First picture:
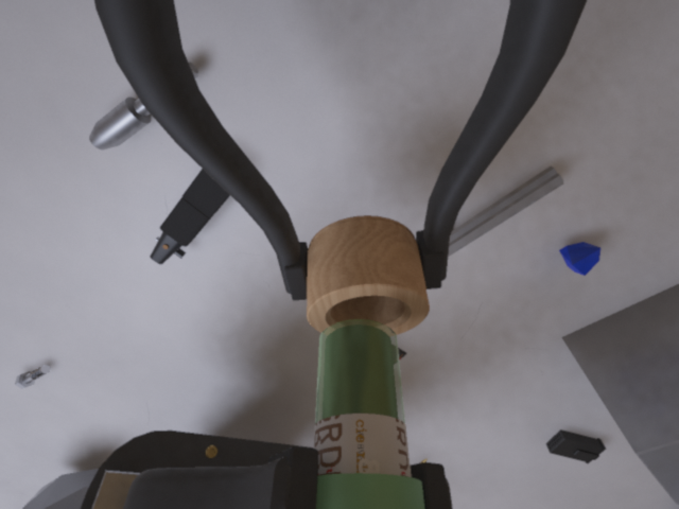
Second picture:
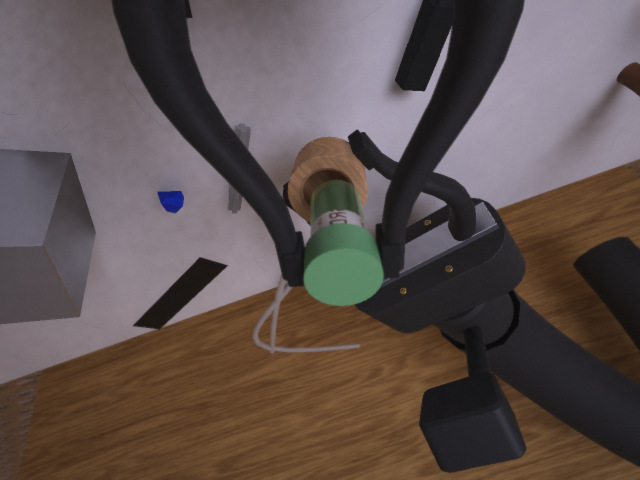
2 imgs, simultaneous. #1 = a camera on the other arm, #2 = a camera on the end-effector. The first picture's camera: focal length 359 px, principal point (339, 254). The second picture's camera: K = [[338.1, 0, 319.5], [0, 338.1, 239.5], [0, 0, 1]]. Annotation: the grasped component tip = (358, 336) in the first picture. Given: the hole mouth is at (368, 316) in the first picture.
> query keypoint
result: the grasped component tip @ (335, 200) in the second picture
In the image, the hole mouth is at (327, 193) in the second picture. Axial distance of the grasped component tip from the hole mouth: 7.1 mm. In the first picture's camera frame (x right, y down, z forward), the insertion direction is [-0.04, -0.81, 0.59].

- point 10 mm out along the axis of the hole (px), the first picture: (371, 348)
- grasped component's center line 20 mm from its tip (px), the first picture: (359, 408)
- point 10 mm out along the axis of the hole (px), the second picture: (326, 204)
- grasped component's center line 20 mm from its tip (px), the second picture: (338, 226)
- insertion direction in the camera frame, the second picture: [0.06, -0.59, 0.81]
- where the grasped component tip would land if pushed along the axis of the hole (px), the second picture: (335, 193)
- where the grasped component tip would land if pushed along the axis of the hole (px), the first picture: (356, 314)
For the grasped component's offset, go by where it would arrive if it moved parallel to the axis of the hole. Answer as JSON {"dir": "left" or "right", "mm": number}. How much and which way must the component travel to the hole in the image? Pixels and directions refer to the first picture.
{"dir": "right", "mm": 3}
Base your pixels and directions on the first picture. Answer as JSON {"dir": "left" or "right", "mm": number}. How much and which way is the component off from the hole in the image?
{"dir": "left", "mm": 3}
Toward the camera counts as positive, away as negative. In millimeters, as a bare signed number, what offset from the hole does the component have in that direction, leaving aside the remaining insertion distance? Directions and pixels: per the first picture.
2
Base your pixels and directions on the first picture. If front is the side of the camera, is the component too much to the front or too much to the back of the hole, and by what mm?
Too much to the front, 2 mm.
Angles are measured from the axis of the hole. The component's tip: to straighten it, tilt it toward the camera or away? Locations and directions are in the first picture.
Toward, by 4°.
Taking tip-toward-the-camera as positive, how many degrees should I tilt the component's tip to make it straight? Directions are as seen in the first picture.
4 degrees
